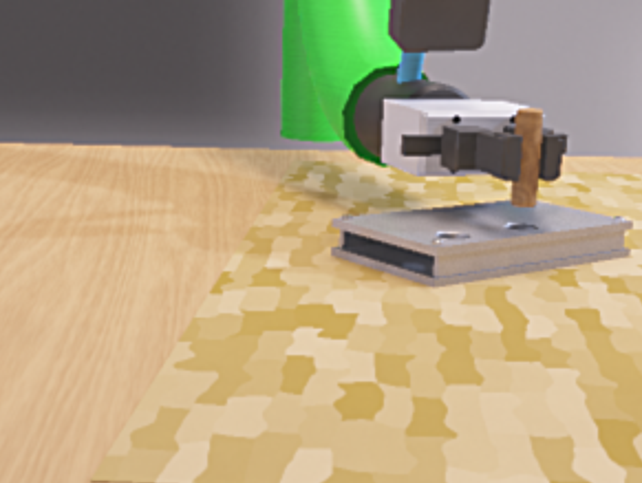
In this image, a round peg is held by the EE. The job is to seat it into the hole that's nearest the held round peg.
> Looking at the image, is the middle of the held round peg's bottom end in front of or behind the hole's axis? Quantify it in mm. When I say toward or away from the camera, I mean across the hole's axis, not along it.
Unclear from this view: probably between 18.0 mm in front and 8.0 mm behind. A closer look or another angle would help.
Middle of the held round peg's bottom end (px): [523, 205]
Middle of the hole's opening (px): [521, 227]
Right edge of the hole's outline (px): [537, 228]
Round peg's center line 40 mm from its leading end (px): [528, 126]
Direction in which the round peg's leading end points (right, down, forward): [-0.04, 0.97, 0.23]
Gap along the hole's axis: 11.3 mm
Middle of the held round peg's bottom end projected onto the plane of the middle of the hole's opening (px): [521, 227]
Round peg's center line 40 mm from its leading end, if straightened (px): [528, 126]
